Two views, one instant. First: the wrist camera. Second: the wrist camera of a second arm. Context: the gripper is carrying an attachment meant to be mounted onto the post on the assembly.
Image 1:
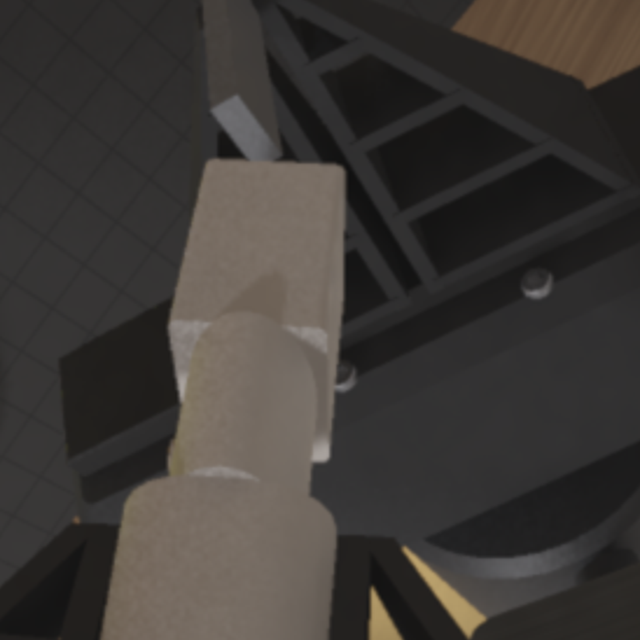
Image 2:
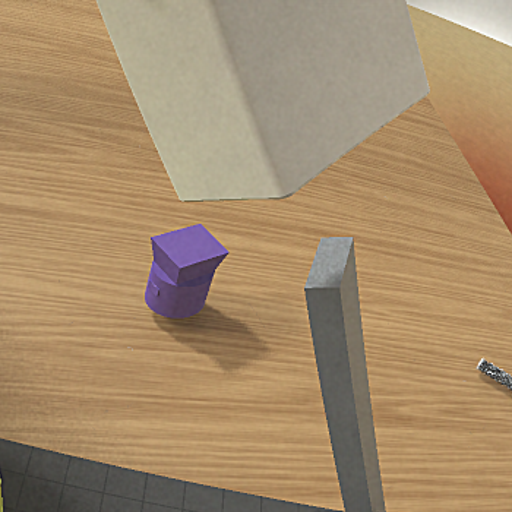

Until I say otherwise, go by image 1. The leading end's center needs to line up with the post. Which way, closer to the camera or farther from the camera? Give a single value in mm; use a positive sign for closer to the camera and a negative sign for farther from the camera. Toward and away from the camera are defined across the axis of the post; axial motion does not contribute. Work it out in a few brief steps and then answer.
Image 1: leading end at x=278, y=233, post at x=247, y=133
Image 2: leading end at x=307, y=142, post at x=329, y=260
Let g be the gap along the axis, d the offset away from image 1's camera, and s the offset to the right in image 1
s ≈ 1.6 mm
In image 1 it looks 9.8 mm out along the axis: 0.54 g + 0.84 d - 0.01 s = 9.8
In image 2 it looks 9.4 mm out along the axis: 0.87 g - 0.4 d - 0.3 s = 9.4
Solving: g = 12.9 mm, d = 3.4 mm
Final answer: 3.4
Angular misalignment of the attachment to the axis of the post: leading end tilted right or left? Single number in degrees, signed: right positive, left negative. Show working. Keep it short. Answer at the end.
Leading end at x=278, y=233
30 mm back along its center line: x=238, y=504
If it were straight, that would be at x=319, y=475
The difference has a component of 85.8 px left
At about 12.96 px/mm, that's 85.8 / 12.96 = 6.6 mm
Its tail end leans asin(6.6 / 30) = 13° that way, so its leading end points right
Final answer: 13
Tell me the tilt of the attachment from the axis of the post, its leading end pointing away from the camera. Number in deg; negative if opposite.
-6
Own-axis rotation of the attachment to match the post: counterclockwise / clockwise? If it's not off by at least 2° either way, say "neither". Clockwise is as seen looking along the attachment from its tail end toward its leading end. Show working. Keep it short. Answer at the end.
Across its leading end, its midline runs from x=212, y=230 to x=344, y=236
Matched to the post, that would run from x=223, y=253 to x=335, y=212
So it's rolled about 30° clockwise
Final answer: counterclockwise
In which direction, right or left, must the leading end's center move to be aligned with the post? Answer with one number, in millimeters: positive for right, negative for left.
-1.6
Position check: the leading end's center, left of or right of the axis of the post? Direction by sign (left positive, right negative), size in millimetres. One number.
-1.6
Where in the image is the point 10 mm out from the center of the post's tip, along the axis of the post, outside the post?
x=254, y=189
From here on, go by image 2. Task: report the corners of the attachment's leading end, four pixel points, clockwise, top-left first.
x=176, y=204, x=322, y=102, x=435, y=91, x=287, y=201
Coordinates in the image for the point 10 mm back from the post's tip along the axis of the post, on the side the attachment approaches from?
x=319, y=159
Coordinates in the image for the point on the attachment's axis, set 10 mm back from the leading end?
x=266, y=24
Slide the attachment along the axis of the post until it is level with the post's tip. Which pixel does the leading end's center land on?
x=323, y=282
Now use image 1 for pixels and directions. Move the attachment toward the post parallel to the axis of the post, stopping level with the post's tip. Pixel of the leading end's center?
x=266, y=157
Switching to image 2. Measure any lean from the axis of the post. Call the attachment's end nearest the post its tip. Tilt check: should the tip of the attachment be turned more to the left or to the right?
left
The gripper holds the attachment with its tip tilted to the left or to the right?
The tip is tilted to the right.
